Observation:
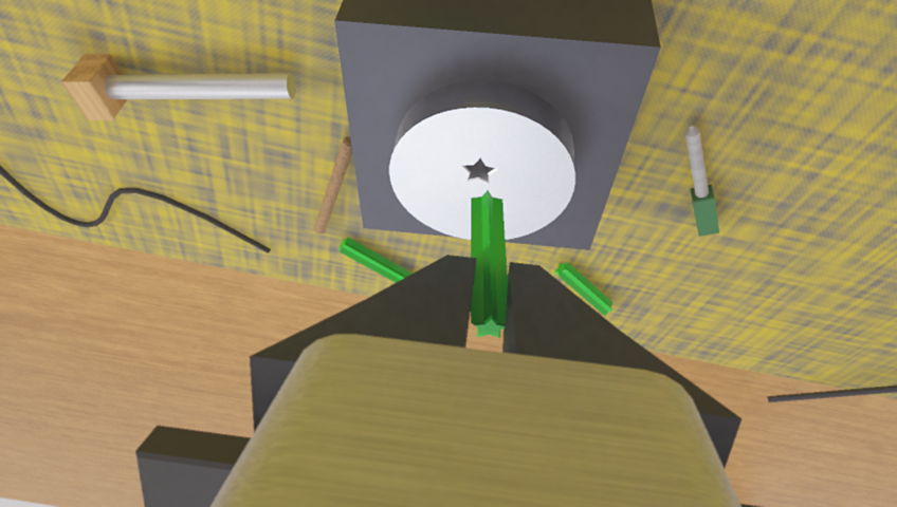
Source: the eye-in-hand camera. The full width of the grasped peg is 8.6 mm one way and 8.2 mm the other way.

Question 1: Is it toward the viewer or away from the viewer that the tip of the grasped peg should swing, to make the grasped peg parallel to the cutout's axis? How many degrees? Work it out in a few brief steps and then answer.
If it were straight, the grasped peg would be seen about 47° from end-on
It's seen about 41° from end-on
Its back end leans 47 - 41 = 6° toward the viewer, so its tip points away from the viewer
Final answer: toward, 6°

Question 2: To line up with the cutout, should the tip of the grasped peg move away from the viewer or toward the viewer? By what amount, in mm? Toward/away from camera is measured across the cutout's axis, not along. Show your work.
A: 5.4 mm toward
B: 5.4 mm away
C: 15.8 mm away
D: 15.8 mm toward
Tip at (486, 201), cutout at (479, 171)
Gap along the axis ≈ 27.2 mm
Pushed straight in, it lands at (492, 134)
Its miss has a component of 38.4 px toward the viewer
Scale that way ≈ 2.43 px/mm
Offset = 38.4 / 2.43 = 15.8 mm
Final answer: C

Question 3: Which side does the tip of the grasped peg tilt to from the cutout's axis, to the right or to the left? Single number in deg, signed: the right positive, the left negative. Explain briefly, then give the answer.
Tip at (486, 201)
30 mm back along its center line: (488, 285)
If it were straight, that would be at (478, 293)
The difference has a component of 9.7 px to the right
At about 4.25 px/mm, that's 9.7 / 4.25 = 2.3 mm
Its back end leans asin(2.3 / 30) = 4° that way, so its tip points to the left
Final answer: -4
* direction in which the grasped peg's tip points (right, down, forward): [0.03, -0.72, 0.69]
